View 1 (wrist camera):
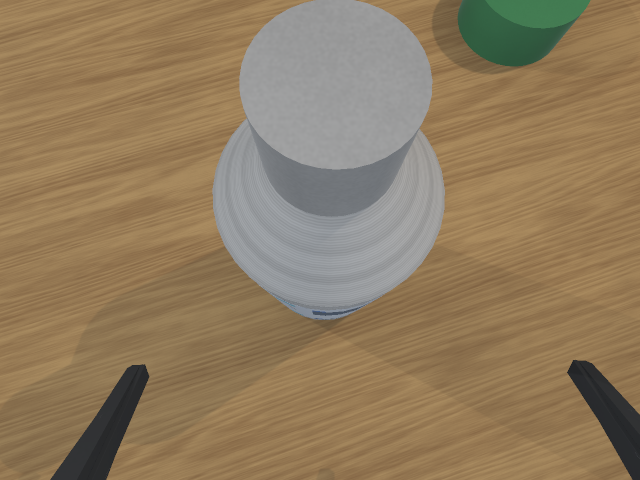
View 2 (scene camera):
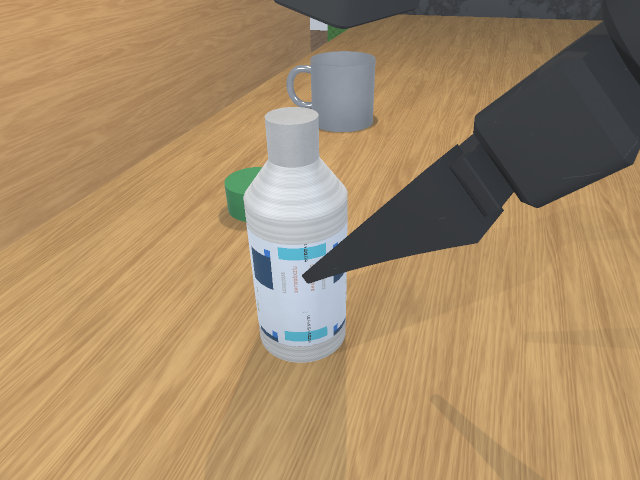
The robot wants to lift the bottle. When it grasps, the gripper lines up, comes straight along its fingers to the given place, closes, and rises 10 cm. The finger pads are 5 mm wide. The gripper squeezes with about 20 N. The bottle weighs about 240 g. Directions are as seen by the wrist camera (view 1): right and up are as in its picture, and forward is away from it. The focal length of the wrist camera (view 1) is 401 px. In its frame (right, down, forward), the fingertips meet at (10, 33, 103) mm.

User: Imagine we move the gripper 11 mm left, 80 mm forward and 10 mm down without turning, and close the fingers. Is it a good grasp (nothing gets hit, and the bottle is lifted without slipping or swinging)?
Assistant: No
